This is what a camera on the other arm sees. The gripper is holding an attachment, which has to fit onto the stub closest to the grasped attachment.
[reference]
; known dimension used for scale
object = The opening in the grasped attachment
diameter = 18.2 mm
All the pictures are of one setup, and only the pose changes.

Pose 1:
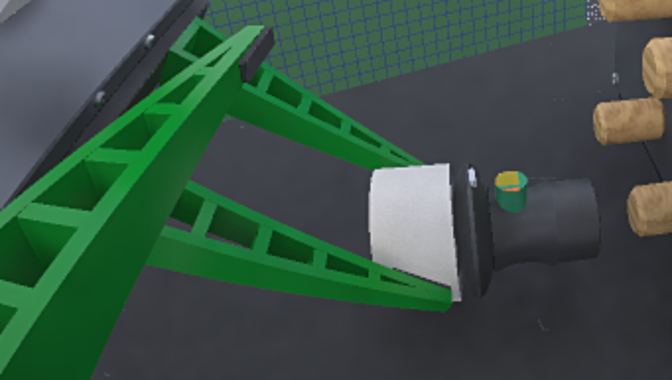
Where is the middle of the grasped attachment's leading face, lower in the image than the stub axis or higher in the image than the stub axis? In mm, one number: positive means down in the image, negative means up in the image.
0
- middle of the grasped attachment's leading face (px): (591, 218)

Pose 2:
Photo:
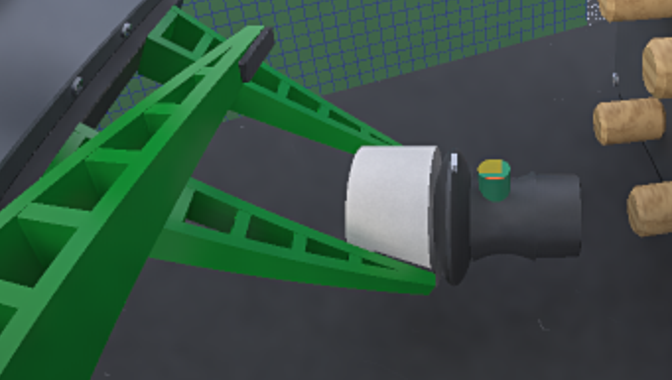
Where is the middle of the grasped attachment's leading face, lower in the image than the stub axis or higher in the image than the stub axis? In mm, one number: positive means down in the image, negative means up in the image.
-1
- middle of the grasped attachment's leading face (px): (577, 215)

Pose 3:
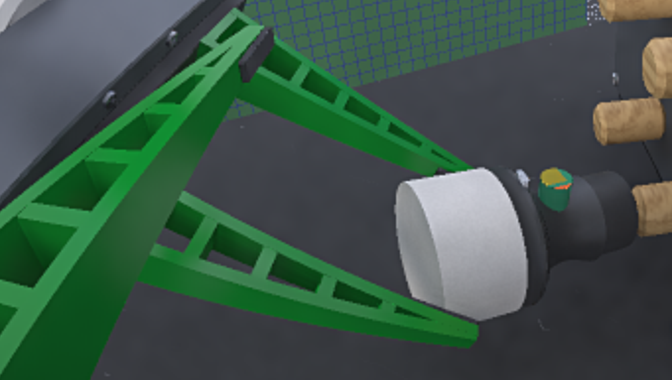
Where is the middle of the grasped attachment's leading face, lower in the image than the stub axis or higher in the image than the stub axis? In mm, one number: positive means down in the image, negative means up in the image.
-2
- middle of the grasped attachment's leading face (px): (615, 209)

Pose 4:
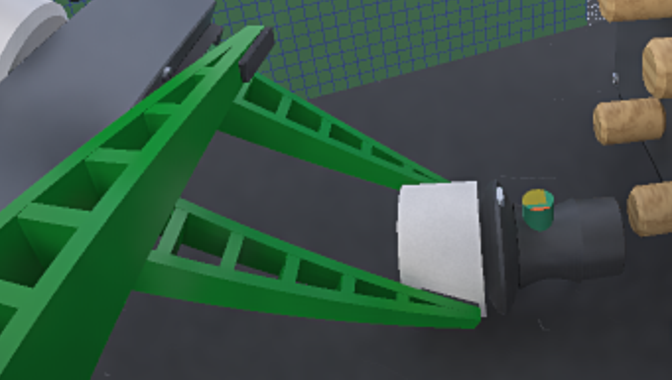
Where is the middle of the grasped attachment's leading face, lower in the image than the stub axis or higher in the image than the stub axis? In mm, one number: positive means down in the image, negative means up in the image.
7
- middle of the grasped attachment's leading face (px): (615, 235)
